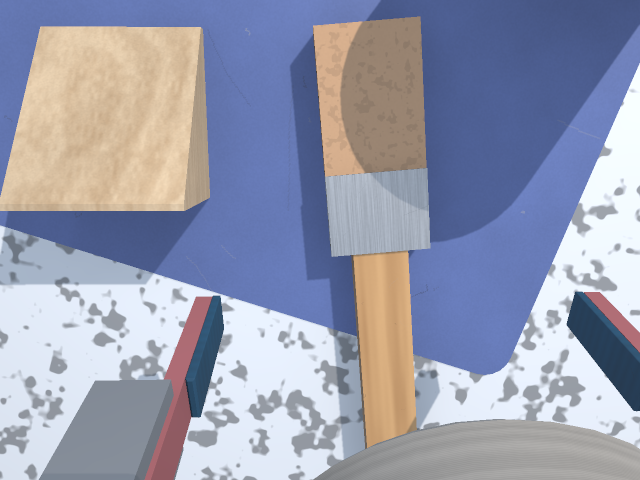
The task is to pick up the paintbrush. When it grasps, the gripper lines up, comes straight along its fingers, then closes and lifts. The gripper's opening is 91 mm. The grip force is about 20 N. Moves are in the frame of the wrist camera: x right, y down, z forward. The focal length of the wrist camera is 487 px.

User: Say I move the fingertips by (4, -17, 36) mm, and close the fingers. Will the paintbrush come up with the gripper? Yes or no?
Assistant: Yes

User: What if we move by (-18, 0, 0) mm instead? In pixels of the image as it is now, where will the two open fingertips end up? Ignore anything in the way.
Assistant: (151, 311) and (499, 307)

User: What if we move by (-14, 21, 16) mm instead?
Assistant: (184, 374) and (492, 370)
